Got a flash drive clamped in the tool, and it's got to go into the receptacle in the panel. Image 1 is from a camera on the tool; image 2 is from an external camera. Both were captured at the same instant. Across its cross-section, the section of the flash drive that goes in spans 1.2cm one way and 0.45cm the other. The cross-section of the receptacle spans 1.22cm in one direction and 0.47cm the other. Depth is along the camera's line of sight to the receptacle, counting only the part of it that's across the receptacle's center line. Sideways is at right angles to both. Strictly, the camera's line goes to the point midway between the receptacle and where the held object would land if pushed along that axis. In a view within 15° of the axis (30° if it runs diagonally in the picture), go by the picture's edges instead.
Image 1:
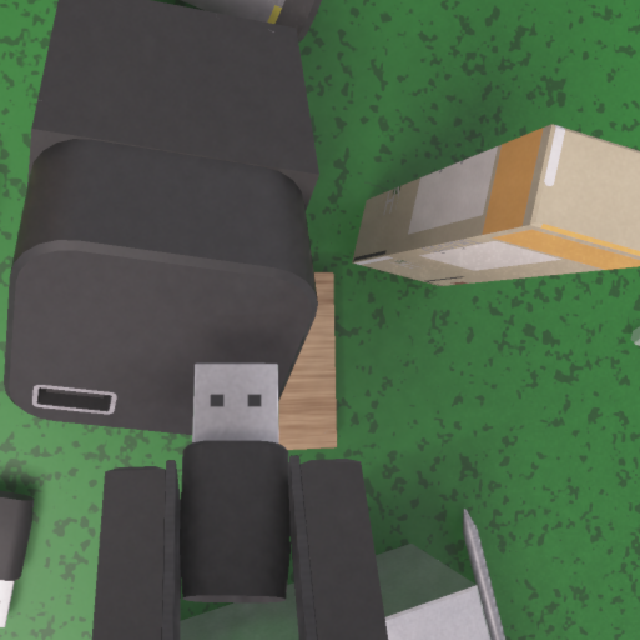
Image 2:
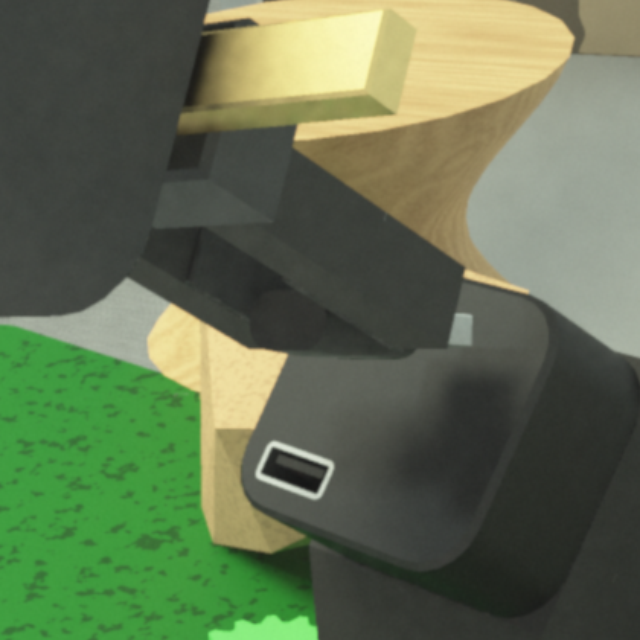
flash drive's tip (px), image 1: (236, 368)
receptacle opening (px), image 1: (74, 399)
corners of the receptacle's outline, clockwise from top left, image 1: (38, 387), (112, 395), (109, 411), (36, 404)
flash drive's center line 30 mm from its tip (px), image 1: (234, 582)
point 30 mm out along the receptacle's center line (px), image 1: (55, 566)
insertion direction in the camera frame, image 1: [-0.03, -0.73, 0.68]
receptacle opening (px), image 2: (294, 470)
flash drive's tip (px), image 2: (438, 331)
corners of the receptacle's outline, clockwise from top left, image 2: (272, 445), (330, 466), (317, 495), (259, 473)
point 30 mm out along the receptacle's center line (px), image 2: (171, 402)
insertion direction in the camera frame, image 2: [0.70, 0.34, 0.63]
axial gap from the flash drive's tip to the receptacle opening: 9.5 mm
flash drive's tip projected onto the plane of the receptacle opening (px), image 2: (474, 355)
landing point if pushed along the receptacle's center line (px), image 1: (234, 319)

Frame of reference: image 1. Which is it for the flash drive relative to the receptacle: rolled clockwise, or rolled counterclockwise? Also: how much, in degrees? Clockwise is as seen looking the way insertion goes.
counterclockwise, 14°

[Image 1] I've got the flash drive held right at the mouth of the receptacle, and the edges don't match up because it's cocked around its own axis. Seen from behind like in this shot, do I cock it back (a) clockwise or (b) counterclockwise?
a

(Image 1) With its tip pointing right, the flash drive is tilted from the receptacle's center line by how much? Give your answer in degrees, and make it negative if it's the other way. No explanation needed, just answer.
1

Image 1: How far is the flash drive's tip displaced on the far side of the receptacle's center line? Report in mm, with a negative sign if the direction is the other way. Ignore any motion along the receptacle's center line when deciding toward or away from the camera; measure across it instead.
-21.5

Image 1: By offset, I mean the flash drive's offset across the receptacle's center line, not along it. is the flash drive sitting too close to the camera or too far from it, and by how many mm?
too close to the camera, 21.5 mm

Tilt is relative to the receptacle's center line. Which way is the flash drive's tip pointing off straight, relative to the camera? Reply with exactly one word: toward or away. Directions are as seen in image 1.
toward

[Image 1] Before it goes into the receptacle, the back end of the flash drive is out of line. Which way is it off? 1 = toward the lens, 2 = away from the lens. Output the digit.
2
